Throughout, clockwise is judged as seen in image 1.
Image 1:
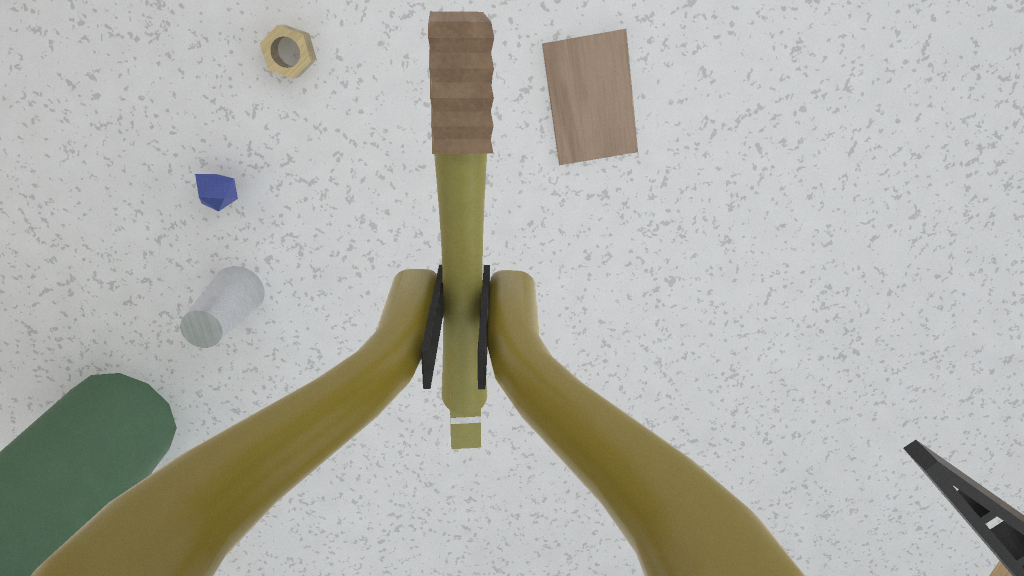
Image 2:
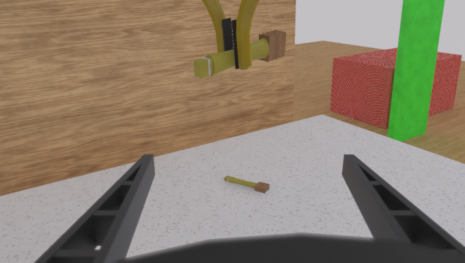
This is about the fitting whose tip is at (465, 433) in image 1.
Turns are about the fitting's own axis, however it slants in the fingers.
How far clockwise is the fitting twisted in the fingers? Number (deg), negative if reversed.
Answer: -6
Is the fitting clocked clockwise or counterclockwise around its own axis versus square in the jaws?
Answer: Counterclockwise
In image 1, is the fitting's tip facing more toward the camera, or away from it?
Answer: Away
